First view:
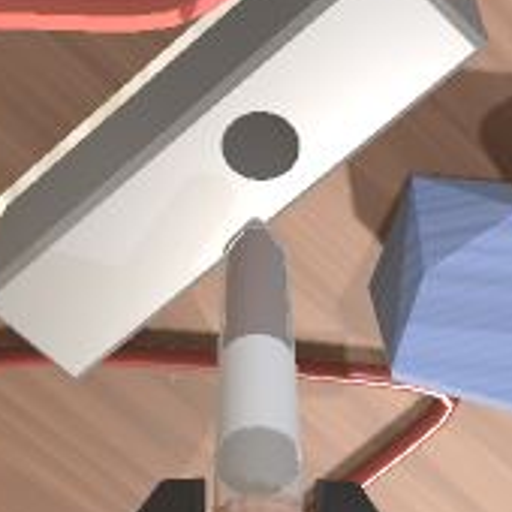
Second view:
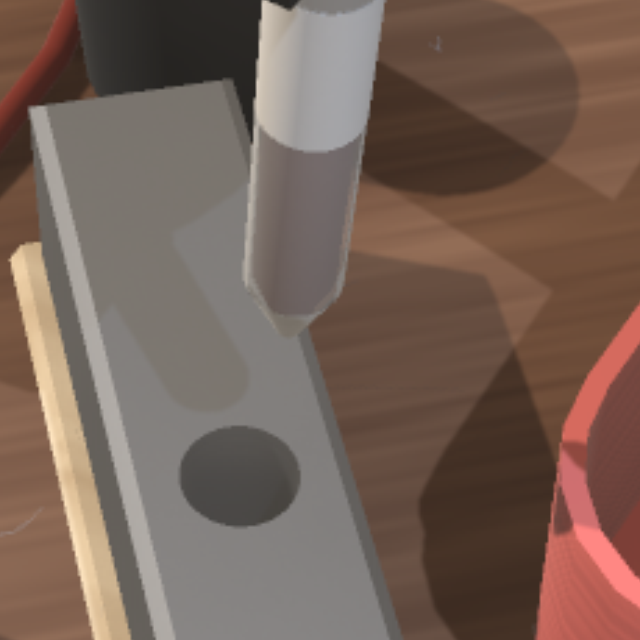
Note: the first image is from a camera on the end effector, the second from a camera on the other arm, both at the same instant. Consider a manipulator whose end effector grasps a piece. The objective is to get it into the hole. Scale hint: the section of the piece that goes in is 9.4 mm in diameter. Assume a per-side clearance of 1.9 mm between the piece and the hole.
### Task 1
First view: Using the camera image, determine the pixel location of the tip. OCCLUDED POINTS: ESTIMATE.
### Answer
[255, 224]
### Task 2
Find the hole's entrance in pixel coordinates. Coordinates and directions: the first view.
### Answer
[260, 146]
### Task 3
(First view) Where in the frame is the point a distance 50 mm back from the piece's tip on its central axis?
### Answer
[257, 478]
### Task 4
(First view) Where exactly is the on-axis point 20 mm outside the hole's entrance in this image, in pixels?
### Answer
[257, 215]
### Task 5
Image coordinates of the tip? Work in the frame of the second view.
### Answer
[288, 327]
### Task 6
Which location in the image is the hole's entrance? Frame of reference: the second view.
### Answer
[239, 475]
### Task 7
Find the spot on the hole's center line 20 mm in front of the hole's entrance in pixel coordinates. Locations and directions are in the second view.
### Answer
[244, 364]
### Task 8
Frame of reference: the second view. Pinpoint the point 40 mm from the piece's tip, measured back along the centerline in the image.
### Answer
[319, 37]
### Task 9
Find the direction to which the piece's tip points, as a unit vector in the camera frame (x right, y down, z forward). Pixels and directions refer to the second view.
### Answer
[-0.08, 0.47, 0.88]
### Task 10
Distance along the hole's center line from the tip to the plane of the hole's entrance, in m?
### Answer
0.0292 m
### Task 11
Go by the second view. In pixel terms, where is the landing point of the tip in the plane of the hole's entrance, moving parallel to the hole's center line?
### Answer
[276, 494]
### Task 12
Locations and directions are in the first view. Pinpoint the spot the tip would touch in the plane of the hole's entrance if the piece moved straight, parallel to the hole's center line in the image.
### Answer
[260, 121]
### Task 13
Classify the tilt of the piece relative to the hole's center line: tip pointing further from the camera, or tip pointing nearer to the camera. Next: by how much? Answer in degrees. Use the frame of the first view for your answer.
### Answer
Further, 2 degrees
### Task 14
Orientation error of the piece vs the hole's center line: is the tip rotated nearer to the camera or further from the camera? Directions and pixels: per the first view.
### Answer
Further
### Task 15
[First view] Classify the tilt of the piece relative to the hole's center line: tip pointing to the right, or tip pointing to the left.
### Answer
Left
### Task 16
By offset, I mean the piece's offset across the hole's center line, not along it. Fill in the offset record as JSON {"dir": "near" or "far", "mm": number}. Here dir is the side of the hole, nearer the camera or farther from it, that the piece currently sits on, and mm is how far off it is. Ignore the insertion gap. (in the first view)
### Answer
{"dir": "near", "mm": 4.6}
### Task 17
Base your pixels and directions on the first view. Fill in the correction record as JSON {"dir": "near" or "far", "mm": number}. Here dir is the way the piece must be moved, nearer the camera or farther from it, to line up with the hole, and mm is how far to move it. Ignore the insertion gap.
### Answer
{"dir": "far", "mm": 4.6}
